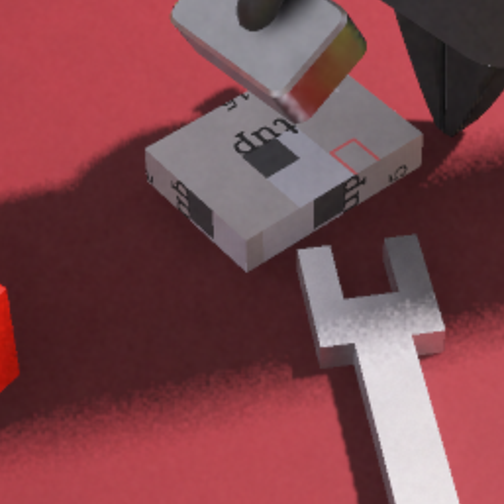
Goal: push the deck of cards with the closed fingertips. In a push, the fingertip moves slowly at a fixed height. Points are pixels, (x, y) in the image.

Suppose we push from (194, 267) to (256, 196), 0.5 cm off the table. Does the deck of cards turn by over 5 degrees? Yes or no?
No
